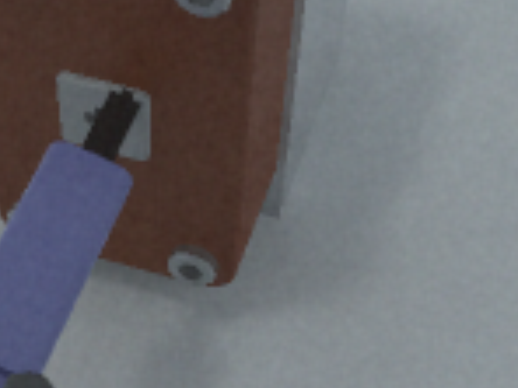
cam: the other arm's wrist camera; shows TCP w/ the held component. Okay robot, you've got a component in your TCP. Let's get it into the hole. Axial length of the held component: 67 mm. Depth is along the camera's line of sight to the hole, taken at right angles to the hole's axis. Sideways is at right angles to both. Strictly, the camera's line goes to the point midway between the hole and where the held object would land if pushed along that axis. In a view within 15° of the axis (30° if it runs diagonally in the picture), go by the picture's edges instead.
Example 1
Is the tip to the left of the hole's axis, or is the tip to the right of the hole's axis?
right
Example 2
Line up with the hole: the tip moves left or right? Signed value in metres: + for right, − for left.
-0.001
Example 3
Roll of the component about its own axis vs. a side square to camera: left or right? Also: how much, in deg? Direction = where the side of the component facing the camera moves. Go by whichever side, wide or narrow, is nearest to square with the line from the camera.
Hard to tell from this view: probably between 10° left and 29° right. A closer look or another angle would help.
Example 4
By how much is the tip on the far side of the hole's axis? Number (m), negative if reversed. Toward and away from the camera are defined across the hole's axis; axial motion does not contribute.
-0.005
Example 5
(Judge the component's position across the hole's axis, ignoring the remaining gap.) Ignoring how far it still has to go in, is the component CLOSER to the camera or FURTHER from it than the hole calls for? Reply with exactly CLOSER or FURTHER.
CLOSER
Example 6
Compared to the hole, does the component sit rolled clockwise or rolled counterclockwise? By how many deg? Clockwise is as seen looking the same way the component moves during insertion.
Can't tell exactly from this view: probably between 41° clockwise and 2° clockwise. A closer look or another angle would help.
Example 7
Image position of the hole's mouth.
(102,121)
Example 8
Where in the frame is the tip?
(125,100)
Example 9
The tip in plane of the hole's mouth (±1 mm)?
yes
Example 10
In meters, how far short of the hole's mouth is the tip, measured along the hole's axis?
0.000 m
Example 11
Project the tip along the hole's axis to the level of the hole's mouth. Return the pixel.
(125,99)
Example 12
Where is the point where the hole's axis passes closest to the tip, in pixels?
(101,122)
